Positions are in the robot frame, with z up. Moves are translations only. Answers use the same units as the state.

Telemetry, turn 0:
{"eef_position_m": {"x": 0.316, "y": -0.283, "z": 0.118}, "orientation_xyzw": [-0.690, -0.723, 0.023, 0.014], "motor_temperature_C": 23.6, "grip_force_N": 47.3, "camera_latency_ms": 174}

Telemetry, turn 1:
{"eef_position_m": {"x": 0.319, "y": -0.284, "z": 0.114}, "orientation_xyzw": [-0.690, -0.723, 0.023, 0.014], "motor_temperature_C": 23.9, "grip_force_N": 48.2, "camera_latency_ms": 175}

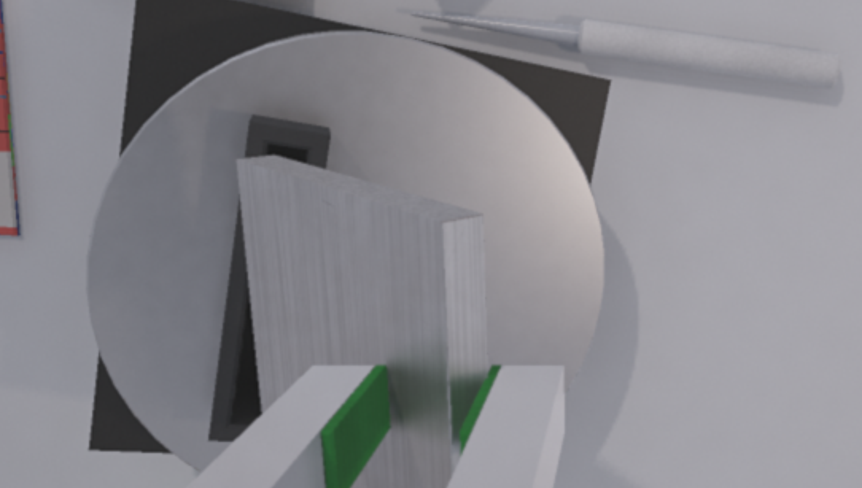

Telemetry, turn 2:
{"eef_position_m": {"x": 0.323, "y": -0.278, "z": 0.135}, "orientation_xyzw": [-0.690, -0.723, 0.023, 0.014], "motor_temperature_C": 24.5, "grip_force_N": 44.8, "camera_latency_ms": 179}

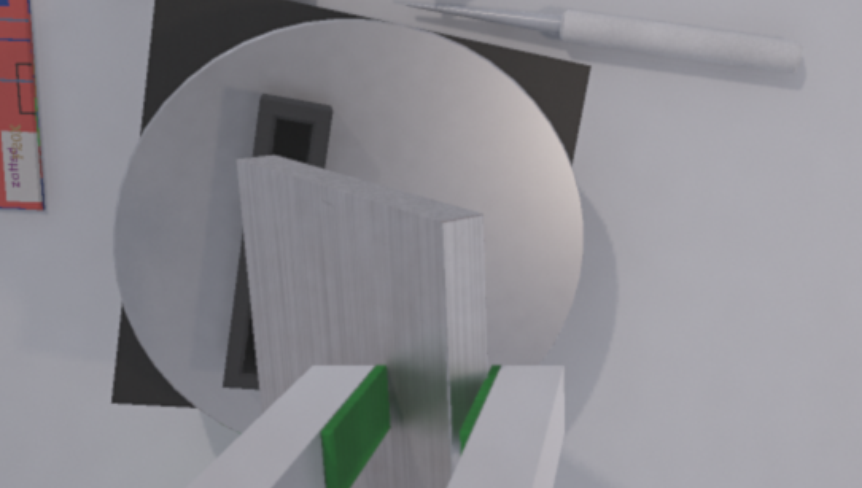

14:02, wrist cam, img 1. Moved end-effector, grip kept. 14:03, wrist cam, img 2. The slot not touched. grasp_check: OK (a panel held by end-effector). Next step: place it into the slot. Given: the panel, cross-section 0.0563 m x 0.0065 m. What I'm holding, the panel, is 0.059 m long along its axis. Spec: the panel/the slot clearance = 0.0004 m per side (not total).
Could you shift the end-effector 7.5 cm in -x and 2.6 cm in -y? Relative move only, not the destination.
{"x": -0.075, "y": -0.026, "z": 0.000}
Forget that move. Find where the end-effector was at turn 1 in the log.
{"x": 0.319, "y": -0.284, "z": 0.114}
